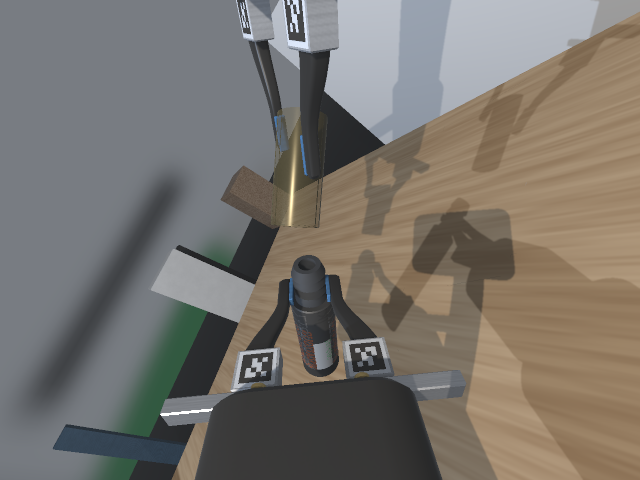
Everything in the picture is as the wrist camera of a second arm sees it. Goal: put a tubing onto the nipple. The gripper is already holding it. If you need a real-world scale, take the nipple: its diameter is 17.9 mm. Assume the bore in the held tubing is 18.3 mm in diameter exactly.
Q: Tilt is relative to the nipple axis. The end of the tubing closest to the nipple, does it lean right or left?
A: It leans left.
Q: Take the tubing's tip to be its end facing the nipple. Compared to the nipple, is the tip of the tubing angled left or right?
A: Left.
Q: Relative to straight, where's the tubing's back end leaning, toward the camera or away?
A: It's leaning away from the camera.
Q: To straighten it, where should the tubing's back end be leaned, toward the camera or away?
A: It should be leaned toward the camera.
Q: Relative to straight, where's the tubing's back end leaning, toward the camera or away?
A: It's leaning away from the camera.
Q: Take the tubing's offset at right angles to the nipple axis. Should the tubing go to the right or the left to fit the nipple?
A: It should go to the right.
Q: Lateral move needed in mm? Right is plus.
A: 3 mm
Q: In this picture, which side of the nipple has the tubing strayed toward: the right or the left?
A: It has strayed toward the left.
